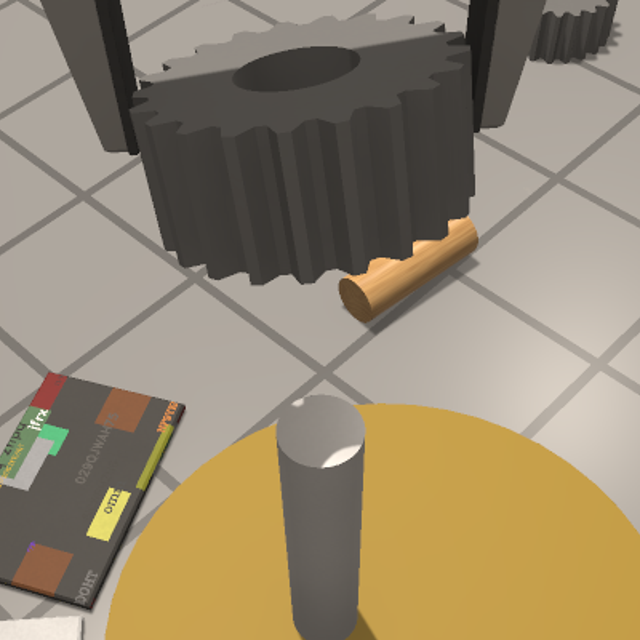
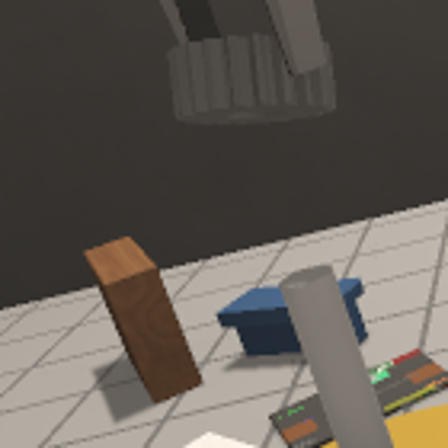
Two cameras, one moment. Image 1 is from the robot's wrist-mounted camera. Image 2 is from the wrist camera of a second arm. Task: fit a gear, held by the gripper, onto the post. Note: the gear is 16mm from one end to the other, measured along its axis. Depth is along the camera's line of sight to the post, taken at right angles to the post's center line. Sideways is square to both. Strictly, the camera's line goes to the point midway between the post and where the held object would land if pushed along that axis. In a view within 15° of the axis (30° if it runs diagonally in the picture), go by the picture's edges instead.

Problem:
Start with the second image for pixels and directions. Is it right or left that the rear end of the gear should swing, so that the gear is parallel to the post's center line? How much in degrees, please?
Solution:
12.4° left
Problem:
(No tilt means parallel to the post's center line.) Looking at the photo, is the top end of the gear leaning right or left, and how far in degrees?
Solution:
Right, 12.4°
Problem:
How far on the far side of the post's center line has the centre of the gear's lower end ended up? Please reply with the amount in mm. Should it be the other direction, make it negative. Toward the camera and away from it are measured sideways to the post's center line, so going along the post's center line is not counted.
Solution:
1.0
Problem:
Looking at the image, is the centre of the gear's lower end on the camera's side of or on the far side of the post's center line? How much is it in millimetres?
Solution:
1.0 mm to the far side
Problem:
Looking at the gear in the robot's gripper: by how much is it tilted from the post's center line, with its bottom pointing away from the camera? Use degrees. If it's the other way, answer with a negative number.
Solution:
-14.2
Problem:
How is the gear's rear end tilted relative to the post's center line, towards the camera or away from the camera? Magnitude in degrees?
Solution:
14.2° away
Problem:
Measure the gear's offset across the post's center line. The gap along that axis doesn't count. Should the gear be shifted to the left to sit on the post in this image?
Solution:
Yes
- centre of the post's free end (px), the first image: (320, 430)
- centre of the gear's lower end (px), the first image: (315, 206)
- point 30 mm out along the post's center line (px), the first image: (317, 292)
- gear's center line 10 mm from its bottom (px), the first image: (303, 121)
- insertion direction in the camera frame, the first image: [0.04, 0.54, 0.84]
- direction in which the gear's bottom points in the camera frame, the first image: [0.15, 0.76, 0.63]
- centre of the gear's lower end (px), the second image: (258, 114)
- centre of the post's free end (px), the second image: (305, 276)
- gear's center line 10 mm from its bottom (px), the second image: (253, 73)
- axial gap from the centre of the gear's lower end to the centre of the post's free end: 42.0 mm
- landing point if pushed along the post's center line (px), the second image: (313, 272)
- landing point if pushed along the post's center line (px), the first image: (320, 418)
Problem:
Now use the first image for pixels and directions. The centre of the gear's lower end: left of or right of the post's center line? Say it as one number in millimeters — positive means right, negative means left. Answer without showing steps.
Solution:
0.1
